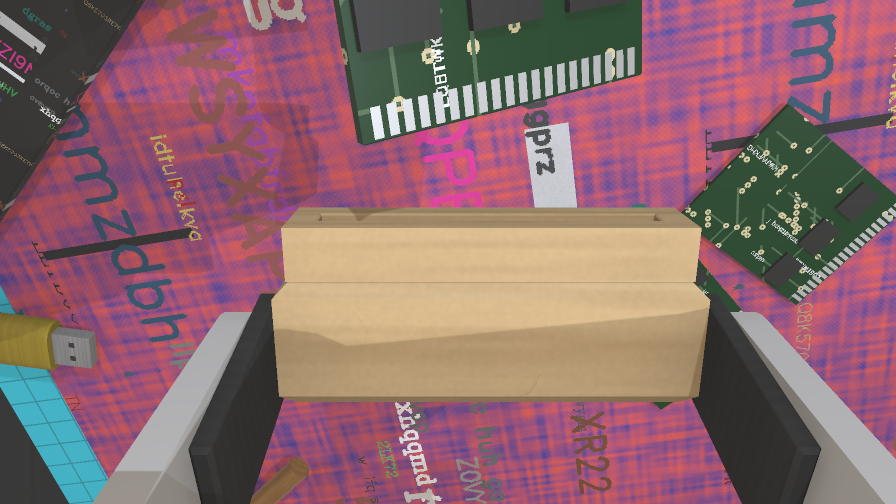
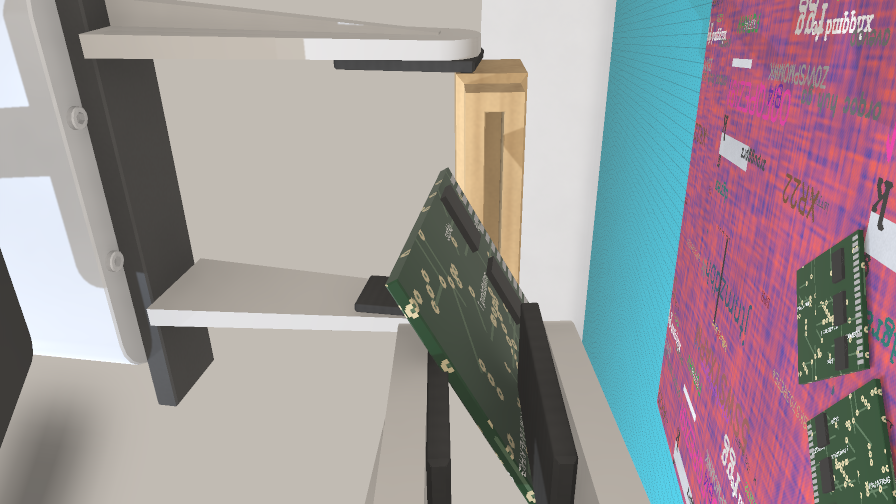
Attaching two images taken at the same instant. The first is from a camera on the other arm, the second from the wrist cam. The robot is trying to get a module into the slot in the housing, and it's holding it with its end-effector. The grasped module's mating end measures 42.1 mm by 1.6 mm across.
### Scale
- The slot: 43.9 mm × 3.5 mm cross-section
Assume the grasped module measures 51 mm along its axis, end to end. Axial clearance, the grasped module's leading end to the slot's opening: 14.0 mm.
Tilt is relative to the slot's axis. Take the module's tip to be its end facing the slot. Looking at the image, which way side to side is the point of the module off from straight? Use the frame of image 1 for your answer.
Right
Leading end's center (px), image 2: (503, 267)
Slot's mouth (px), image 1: (488, 217)
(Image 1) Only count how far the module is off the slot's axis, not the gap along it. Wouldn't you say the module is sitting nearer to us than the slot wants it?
No
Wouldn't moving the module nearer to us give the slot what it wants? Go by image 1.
Yes
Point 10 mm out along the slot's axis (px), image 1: (490, 139)
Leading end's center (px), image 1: (513, 106)
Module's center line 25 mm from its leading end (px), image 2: (498, 329)
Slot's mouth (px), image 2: (492, 221)
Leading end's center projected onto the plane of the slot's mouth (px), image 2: (497, 234)
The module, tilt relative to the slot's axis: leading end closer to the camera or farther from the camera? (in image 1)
Farther
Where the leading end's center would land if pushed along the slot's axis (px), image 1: (510, 215)
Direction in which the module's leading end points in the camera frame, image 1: [0.11, 0.91, 0.41]
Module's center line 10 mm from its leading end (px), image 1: (507, 22)
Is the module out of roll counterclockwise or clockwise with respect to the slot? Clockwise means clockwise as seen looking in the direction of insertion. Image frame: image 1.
Counterclockwise
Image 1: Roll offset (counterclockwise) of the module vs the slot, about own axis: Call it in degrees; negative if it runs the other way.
30
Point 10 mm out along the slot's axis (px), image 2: (496, 243)
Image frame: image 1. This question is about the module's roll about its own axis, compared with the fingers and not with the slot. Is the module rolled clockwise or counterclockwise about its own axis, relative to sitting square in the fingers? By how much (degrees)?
30 degrees counterclockwise
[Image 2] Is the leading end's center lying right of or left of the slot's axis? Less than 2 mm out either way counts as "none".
none
